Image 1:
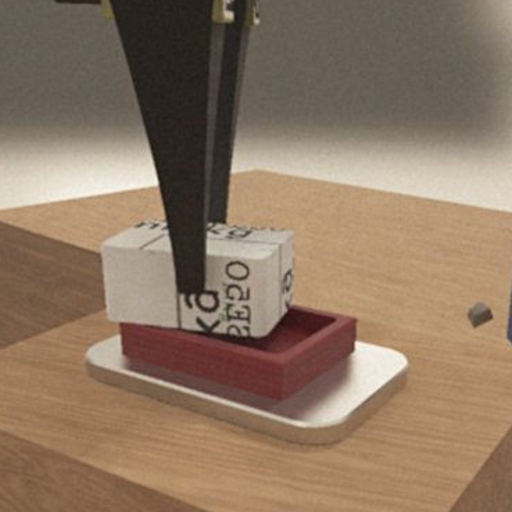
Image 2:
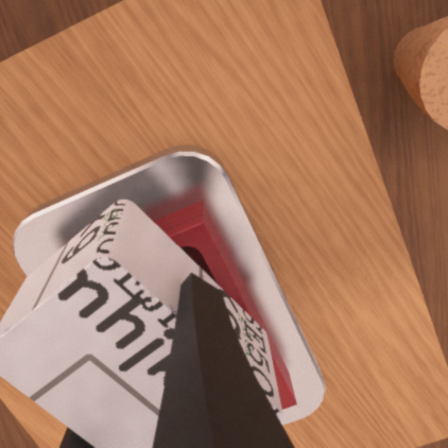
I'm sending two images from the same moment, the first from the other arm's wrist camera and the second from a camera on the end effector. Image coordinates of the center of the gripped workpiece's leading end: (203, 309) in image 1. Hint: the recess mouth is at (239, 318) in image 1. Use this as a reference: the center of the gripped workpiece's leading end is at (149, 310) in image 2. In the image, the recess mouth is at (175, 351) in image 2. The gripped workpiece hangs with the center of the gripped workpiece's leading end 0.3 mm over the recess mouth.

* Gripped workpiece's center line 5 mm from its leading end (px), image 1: (203, 296)
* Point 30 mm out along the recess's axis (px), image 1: (238, 232)
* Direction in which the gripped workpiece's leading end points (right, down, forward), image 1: [-0.01, 0.93, 0.37]
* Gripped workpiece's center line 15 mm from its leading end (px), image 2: (142, 352)
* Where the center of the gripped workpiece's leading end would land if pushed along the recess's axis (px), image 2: (149, 309)
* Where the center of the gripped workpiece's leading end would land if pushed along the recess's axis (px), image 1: (203, 310)
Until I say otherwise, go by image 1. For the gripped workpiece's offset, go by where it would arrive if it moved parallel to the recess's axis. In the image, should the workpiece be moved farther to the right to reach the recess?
Yes
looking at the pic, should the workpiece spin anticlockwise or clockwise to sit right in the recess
clockwise
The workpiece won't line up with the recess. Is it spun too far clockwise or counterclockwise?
It's spun 16.6° too far counterclockwise.
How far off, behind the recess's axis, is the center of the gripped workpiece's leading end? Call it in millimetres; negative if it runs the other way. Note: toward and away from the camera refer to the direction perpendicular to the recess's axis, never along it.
+9.1
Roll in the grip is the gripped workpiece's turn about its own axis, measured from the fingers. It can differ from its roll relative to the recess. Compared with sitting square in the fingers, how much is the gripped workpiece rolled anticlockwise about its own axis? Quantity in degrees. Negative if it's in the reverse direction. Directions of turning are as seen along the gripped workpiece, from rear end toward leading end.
-12.1
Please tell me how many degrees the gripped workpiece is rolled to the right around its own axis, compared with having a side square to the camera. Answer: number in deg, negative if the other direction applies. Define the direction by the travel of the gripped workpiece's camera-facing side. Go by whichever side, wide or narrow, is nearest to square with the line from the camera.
-22.4
